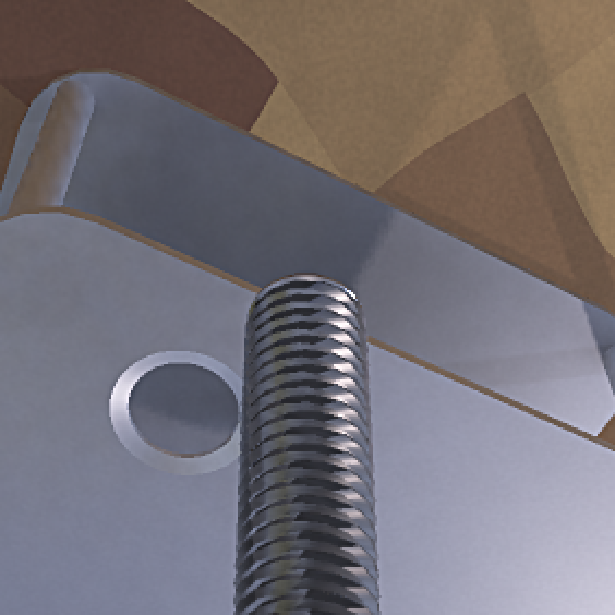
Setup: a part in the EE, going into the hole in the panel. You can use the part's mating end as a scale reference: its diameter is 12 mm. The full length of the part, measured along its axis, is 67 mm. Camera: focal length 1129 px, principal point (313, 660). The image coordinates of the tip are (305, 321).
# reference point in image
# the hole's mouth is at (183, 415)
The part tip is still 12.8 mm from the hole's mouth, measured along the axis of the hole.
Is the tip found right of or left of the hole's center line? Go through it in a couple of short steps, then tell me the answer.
Tip at (305, 321), hole at (183, 415)
Gap along the axis ≈ 12.8 mm
Pushed straight in, it lands at (304, 260)
Its miss has a component of 111.0 px right
Scale that way ≈ 8.96 px/mm
Offset = 111.0 / 8.96 = 12.4 mm
=> right
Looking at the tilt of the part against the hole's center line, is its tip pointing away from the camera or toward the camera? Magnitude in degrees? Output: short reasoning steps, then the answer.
Tip at (305, 321)
30 mm back along its center line: (306, 557)
If it were straight, that would be at (308, 511)
The difference has a component of 48.7 px away from the camera
At about 9.62 px/mm, that's 48.7 / 9.62 = 5.1 mm
Its rear end leans asin(5.1 / 30) = 10° that way, so its tip points toward the camera
=> toward, 10 deg
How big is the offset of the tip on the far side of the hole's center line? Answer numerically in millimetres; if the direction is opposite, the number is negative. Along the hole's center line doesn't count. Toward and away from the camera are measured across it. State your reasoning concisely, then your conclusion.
Tip at (305, 321), hole at (183, 415)
Gap along the axis ≈ 12.8 mm
Pushed straight in, it lands at (304, 260)
Its miss has a component of 165.2 px toward the camera
Scale that way ≈ 8.02 px/mm
Offset = 165.2 / 8.02 = 20.6 mm
=> -20.6
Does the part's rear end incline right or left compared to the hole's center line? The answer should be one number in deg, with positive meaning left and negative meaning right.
-1
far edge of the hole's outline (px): (182, 461)
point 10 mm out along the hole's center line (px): (177, 466)
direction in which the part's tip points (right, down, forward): [-0.01, -0.82, 0.57]
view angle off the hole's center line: 34 deg
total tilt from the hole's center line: 10 deg
